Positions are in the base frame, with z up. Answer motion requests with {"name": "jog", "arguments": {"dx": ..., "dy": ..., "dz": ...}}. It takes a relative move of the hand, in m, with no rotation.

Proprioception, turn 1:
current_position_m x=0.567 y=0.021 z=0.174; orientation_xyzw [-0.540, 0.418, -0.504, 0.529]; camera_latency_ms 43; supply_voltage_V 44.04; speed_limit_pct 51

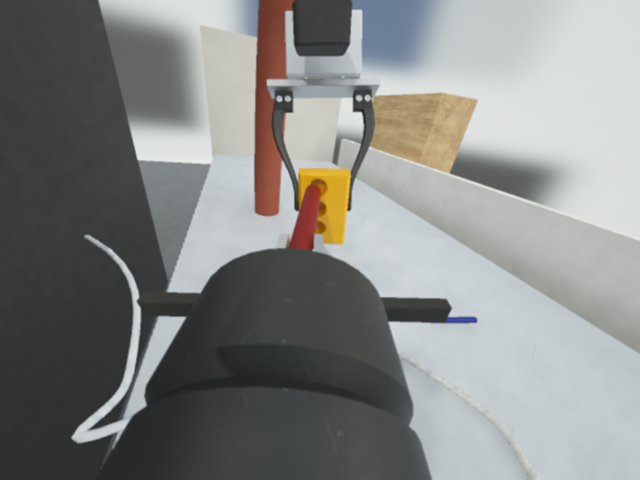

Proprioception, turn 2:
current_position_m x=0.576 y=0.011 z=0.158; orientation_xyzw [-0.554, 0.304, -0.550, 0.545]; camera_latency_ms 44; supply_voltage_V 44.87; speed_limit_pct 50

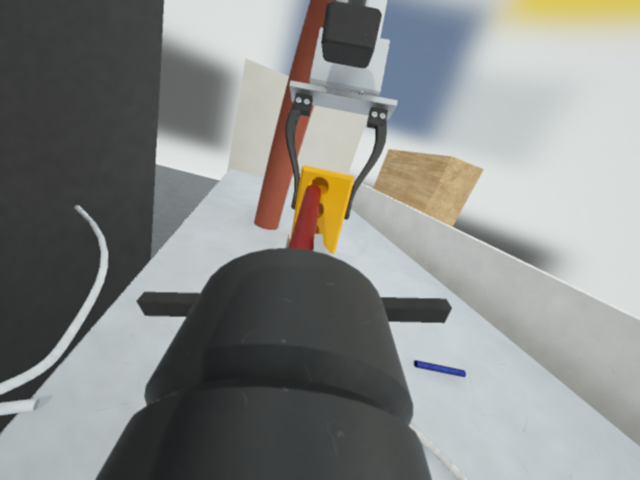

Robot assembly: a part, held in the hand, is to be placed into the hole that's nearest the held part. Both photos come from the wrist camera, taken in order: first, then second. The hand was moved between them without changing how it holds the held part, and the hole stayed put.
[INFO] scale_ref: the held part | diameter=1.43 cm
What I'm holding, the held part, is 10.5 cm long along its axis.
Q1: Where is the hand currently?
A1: x=0.576 y=0.011 z=0.158
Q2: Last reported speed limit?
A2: 50%
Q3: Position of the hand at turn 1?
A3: x=0.567 y=0.021 z=0.174
